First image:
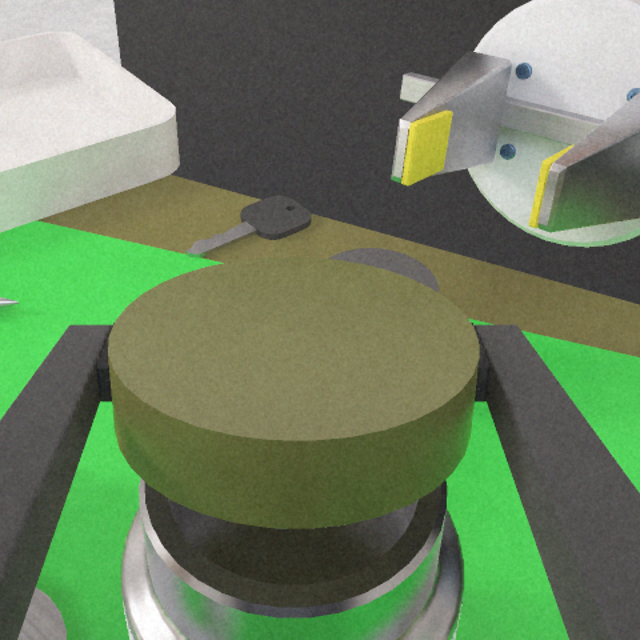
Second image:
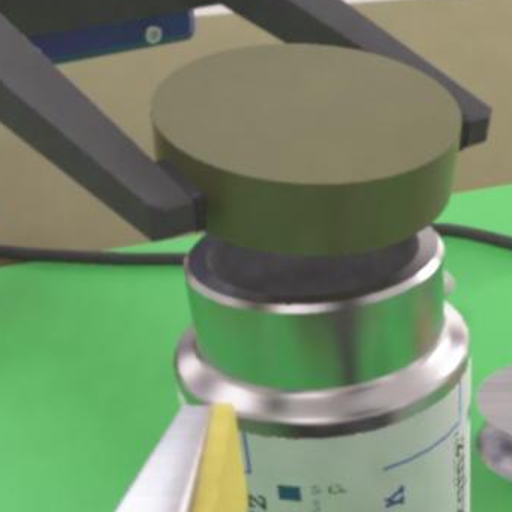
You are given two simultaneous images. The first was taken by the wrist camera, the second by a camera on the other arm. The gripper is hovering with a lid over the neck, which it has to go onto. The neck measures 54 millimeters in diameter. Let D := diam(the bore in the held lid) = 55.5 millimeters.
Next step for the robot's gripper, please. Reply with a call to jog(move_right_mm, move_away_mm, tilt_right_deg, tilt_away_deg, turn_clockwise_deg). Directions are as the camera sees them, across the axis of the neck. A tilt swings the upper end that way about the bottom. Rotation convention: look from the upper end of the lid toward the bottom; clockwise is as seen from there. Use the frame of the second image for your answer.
jog(-0.1, 0.0, -6, 10, 0)
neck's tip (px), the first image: (293, 472)
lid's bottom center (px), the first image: (292, 408)
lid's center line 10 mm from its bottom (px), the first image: (293, 355)
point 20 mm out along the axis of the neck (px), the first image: (293, 390)
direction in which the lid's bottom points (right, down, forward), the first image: [-0.01, 0.92, 0.39]
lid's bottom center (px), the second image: (307, 173)
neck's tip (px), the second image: (313, 247)
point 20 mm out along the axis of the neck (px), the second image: (304, 153)
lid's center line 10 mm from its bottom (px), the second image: (308, 127)
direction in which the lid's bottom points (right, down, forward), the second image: [-0.08, 0.75, 0.66]
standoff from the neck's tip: 15.8 mm
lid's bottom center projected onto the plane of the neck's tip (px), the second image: (313, 247)
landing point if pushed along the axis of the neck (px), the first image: (292, 471)
